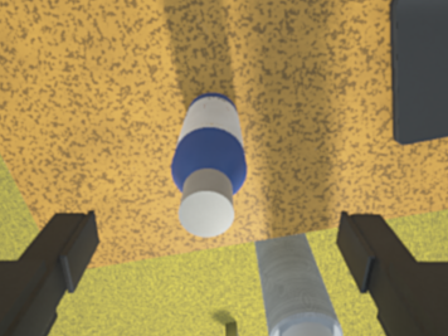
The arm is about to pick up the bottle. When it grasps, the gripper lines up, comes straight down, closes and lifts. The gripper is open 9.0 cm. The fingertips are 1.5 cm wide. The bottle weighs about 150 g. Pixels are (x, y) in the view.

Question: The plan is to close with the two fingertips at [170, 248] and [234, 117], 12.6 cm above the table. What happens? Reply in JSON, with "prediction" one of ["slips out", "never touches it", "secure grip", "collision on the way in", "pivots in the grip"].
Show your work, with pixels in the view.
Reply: Way in: clear.
The fingers overlap it by 1.4 cm from their tips.
Width at the pads: 2.8 cm
Once gripped, the pads press on it head-on.
Weight: about 150 g
Center of mass: [210, 144], 0.7 cm horizontally from the middle of where it's gripped
The pads can hold that.
Answer: {"prediction": "secure grip"}
